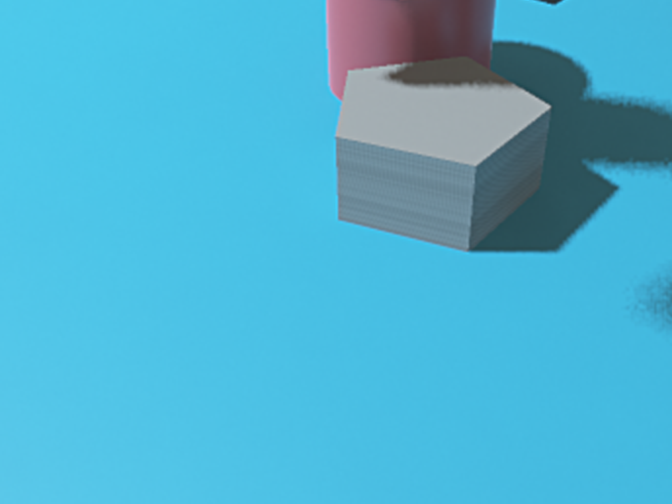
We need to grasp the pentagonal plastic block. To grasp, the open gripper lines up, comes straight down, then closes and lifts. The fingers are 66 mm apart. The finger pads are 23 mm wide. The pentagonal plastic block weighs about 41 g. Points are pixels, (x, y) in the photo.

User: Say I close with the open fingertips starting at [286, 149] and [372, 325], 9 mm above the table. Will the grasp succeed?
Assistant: No
